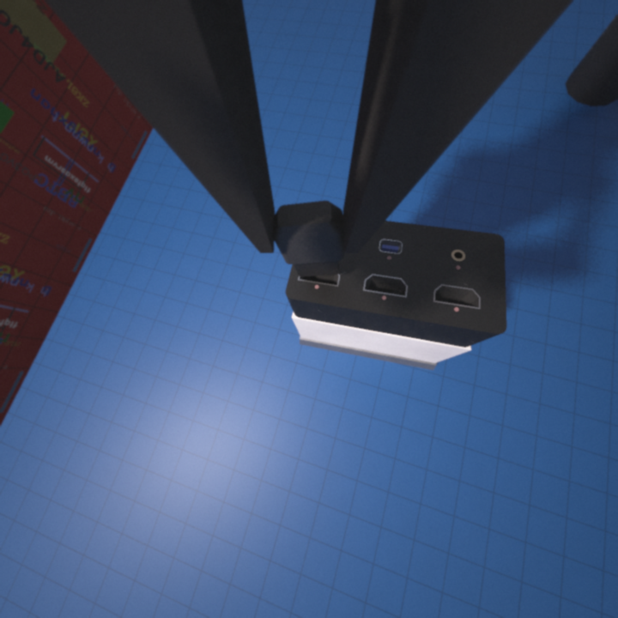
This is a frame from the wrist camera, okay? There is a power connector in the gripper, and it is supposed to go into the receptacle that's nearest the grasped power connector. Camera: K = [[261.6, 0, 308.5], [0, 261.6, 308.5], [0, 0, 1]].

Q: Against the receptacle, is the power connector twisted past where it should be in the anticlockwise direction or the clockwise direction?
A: anticlockwise
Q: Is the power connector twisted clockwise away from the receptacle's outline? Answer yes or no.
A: No
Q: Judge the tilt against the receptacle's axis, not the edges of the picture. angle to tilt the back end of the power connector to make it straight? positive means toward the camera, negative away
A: -2.3°
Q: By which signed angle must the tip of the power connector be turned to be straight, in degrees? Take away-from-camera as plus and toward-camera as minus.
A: -2.3°
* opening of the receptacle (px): (319, 274)
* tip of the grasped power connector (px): (319, 268)
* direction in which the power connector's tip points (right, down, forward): [0.15, 0.28, 0.95]
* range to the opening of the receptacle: 13.8 cm
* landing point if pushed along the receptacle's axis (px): (319, 274)
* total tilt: 5.0°
